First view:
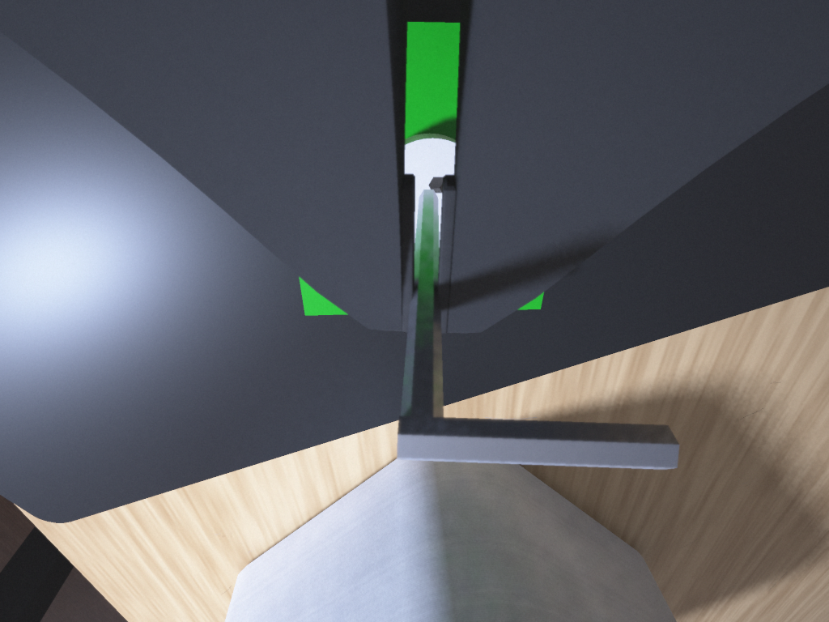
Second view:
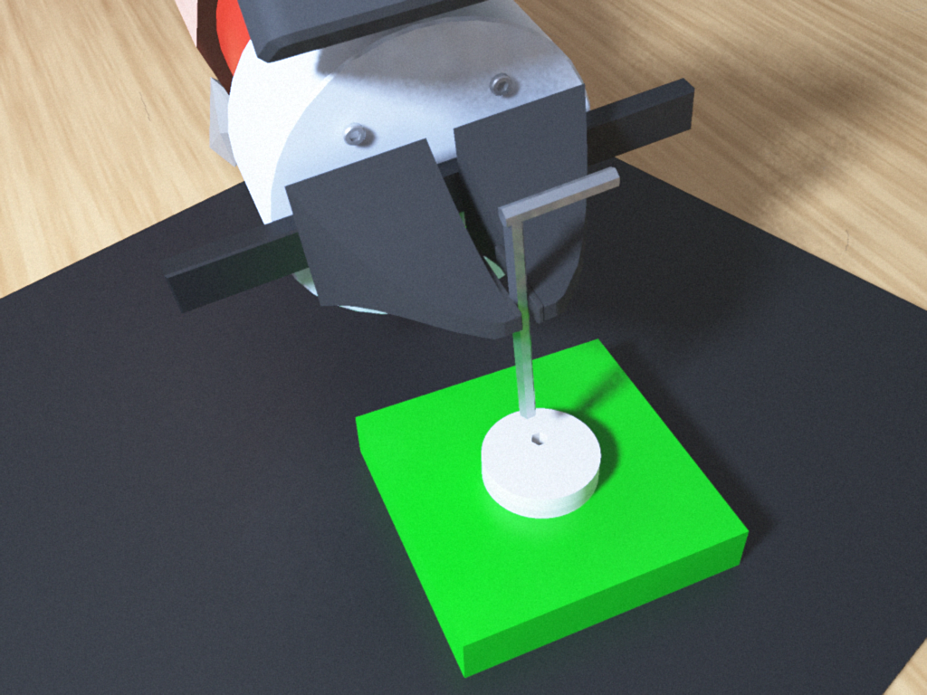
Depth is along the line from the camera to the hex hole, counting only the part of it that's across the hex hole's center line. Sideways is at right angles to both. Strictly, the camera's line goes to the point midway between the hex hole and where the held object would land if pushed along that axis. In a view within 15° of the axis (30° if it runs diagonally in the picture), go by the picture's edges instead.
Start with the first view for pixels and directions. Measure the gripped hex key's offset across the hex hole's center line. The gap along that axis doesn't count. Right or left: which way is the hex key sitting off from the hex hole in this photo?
left
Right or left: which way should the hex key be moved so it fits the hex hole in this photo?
right
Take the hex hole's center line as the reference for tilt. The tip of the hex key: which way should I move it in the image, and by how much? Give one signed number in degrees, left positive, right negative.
7°
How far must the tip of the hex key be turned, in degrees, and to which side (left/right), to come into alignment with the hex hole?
7 degrees, left
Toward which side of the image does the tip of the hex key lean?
Right
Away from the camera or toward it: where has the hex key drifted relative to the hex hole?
Toward it
